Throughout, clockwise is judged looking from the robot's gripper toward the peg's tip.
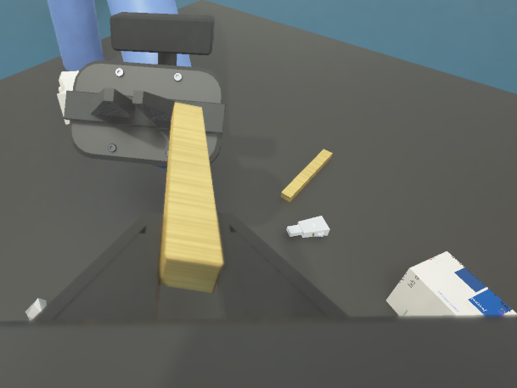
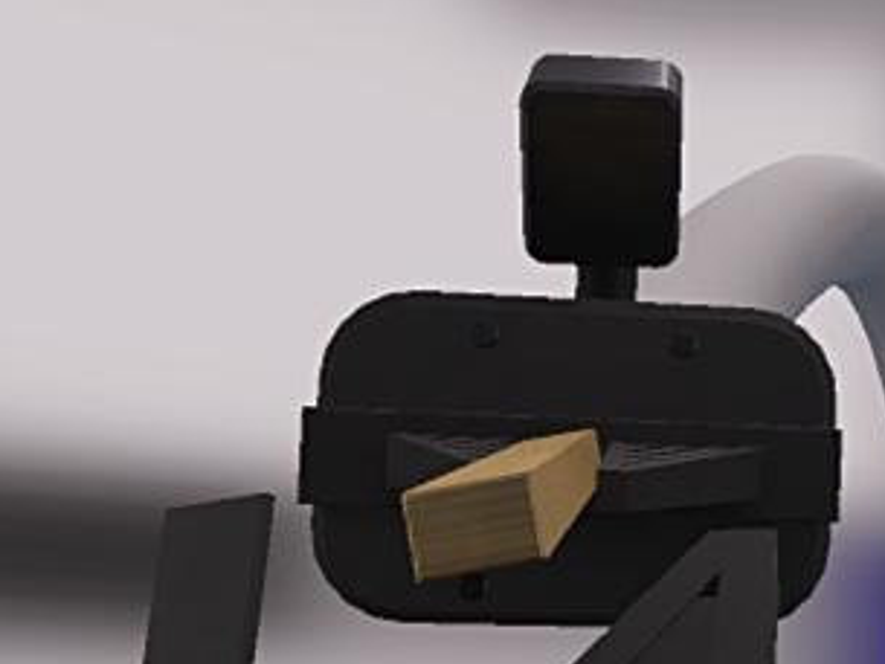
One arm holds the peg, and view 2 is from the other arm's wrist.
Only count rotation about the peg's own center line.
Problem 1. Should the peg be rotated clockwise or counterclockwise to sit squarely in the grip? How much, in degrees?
counterclockwise, 12.8°
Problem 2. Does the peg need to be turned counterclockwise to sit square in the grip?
yes
